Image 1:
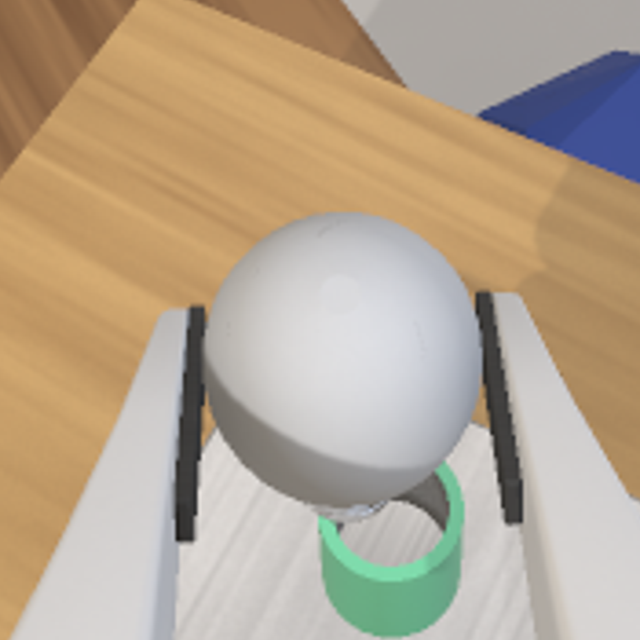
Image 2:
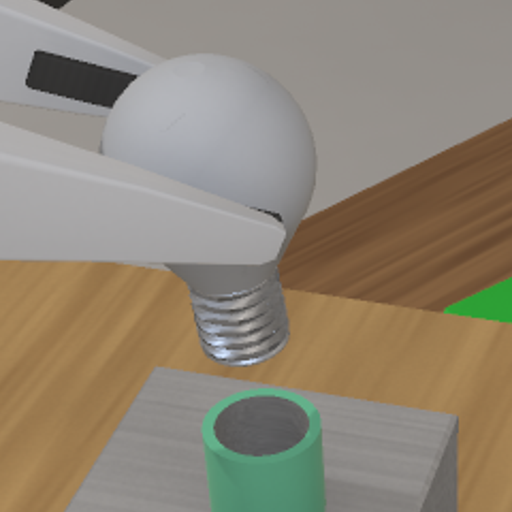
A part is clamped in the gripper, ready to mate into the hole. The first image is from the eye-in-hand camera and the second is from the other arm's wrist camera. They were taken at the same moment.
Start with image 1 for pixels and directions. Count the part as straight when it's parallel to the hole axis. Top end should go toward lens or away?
away

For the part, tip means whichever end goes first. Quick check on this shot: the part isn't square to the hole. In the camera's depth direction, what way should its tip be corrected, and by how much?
Toward the camera, 5°

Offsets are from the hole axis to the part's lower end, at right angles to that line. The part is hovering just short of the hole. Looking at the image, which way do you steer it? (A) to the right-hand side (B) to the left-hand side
A
